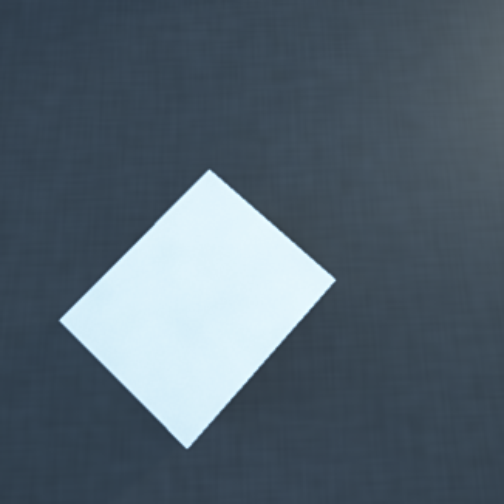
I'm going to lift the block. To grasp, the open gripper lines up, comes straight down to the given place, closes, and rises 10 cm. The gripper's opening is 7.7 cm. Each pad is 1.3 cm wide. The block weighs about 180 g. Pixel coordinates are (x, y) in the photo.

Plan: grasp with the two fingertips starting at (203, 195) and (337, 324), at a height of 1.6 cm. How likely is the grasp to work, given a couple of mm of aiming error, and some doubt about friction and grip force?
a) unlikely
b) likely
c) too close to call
b
